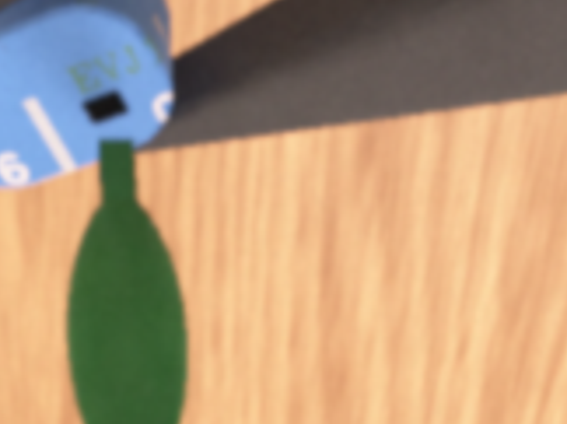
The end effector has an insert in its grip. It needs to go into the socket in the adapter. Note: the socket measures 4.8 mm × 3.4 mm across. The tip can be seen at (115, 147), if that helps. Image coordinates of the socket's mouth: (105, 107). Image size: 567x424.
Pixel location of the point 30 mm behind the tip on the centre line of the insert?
(128, 358)
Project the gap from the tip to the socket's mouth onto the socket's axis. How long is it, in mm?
4.1 mm
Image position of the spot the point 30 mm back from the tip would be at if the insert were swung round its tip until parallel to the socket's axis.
(104, 346)
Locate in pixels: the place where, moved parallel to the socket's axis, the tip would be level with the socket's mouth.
(117, 125)
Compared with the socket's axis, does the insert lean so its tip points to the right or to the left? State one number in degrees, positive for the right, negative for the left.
-4
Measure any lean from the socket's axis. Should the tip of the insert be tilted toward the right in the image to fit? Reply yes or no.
yes
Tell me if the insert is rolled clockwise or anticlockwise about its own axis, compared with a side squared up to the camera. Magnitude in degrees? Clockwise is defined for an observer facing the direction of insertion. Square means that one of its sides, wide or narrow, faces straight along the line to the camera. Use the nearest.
Can't tell exactly from this view: probably between 17 degrees clockwise and 11 degrees anticlockwise. I'd look again from closer, or from another side.
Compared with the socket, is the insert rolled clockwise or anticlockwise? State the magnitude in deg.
Can't tell exactly from this view: probably between 45 degrees clockwise and 17 degrees clockwise. A closer look or another angle would help.
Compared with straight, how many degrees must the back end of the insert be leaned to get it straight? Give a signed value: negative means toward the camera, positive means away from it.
-3°
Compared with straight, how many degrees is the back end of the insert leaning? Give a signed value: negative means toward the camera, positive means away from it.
+3°
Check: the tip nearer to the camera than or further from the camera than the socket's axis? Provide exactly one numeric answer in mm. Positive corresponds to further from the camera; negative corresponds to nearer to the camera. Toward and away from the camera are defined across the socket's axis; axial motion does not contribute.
2.5
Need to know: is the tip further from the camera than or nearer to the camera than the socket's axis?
Further
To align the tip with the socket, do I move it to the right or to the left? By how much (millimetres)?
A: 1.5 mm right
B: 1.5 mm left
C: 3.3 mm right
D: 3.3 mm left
B
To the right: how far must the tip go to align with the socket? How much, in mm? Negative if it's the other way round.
-1.5
